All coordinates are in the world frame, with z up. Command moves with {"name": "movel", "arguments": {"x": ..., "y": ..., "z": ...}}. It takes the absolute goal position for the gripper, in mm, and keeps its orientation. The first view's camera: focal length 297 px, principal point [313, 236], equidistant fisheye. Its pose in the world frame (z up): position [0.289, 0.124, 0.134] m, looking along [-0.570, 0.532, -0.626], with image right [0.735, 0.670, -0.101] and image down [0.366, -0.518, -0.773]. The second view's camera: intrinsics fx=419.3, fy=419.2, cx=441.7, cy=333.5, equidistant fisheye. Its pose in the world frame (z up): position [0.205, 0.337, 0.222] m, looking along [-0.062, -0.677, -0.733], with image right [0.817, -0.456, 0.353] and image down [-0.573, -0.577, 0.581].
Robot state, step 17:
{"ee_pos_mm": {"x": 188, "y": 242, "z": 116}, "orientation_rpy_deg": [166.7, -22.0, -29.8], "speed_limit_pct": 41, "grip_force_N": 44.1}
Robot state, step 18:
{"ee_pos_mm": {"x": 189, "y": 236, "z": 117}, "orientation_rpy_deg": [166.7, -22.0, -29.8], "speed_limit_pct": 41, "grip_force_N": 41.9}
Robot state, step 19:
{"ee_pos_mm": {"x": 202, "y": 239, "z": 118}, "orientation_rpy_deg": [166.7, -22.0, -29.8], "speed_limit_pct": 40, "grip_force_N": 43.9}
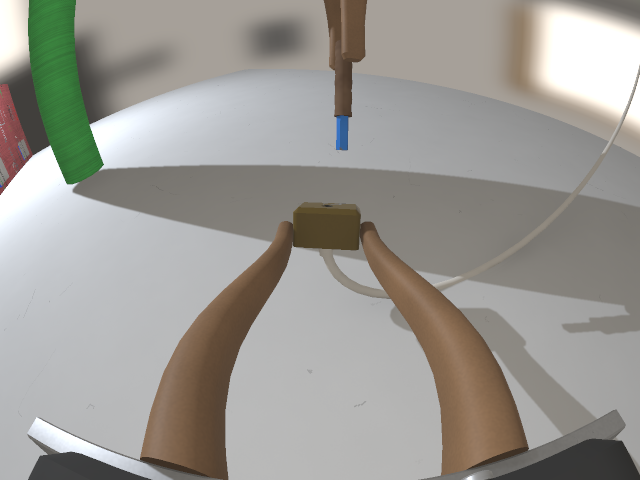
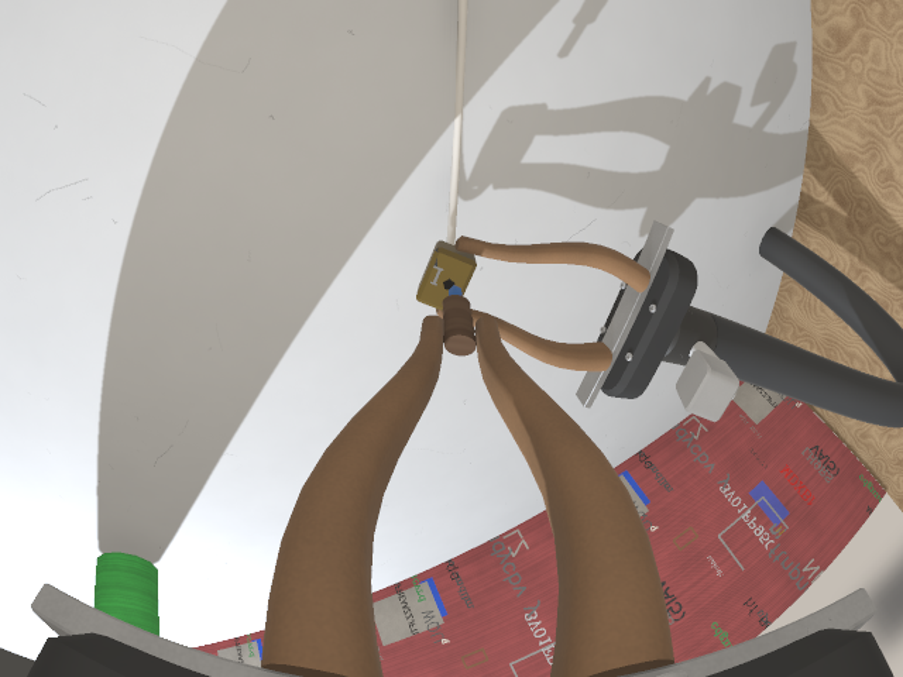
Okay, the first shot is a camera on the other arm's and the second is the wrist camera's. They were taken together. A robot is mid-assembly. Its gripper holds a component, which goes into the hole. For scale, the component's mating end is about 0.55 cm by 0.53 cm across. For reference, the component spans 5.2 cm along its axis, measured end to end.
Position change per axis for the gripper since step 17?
{"x": 14, "y": -3, "z": 2}
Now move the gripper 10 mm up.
{"name": "movel", "arguments": {"x": 202, "y": 239, "z": 128}}
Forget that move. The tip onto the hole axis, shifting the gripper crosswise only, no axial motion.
{"name": "movel", "arguments": {"x": 197, "y": 236, "z": 118}}
